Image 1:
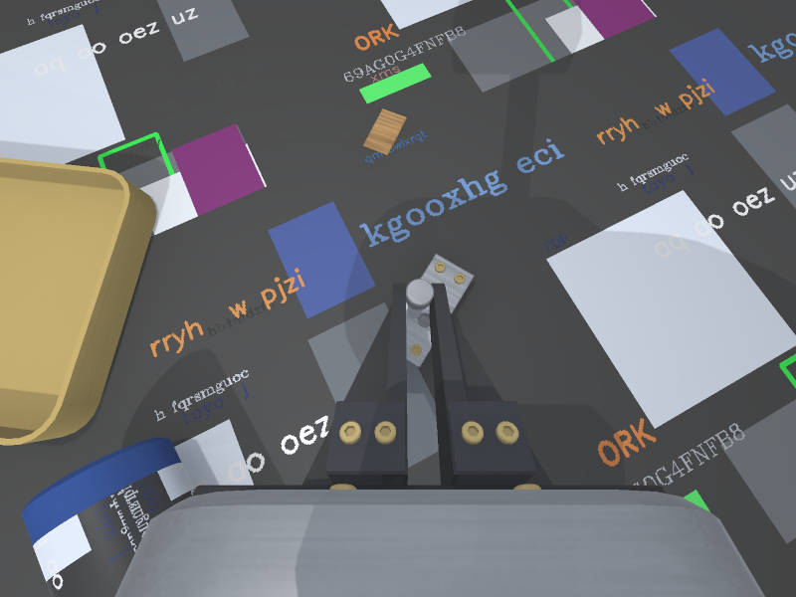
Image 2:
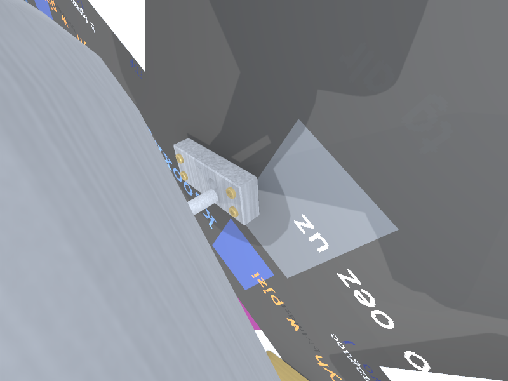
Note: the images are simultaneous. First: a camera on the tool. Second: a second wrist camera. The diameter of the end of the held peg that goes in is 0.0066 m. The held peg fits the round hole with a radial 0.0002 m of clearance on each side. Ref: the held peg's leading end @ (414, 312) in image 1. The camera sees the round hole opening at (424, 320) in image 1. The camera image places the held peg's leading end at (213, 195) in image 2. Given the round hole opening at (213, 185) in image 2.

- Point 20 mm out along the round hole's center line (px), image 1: (428, 311)
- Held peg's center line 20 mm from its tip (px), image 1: (417, 302)
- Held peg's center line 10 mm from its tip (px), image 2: (196, 205)
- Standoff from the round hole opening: 0.2 mm
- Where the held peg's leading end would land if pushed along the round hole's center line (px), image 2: (214, 195)
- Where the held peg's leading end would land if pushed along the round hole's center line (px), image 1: (414, 312)
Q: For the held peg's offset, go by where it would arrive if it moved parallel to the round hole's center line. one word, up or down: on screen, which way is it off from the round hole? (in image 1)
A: up
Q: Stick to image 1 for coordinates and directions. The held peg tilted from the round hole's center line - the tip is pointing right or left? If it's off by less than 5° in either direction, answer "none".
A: none
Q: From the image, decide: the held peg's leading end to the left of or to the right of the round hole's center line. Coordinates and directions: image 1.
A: Left
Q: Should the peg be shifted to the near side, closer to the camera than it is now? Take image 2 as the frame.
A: Yes
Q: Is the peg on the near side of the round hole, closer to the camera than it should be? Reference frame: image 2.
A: No
